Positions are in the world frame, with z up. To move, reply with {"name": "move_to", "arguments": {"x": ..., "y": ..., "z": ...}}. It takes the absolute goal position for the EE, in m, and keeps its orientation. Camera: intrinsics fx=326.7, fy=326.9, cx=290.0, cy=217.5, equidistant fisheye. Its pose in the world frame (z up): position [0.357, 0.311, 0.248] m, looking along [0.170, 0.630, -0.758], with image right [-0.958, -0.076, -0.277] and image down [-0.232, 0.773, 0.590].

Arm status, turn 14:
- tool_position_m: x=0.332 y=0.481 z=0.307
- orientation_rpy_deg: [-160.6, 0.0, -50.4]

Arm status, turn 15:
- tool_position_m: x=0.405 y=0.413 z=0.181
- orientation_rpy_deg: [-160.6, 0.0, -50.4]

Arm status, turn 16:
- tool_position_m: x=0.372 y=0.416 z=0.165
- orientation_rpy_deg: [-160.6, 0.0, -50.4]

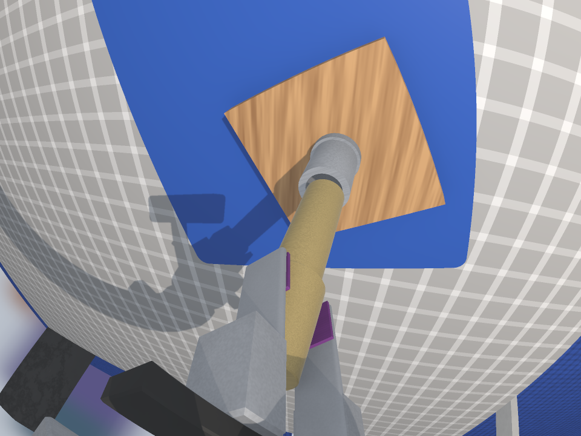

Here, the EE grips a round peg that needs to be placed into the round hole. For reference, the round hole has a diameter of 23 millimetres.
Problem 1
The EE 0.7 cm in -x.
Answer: {"name": "move_to", "arguments": {"x": 0.365, "y": 0.416, "z": 0.165}}
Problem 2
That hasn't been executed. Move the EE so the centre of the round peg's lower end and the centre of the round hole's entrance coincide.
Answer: {"name": "move_to", "arguments": {"x": 0.374, "y": 0.420, "z": 0.153}}
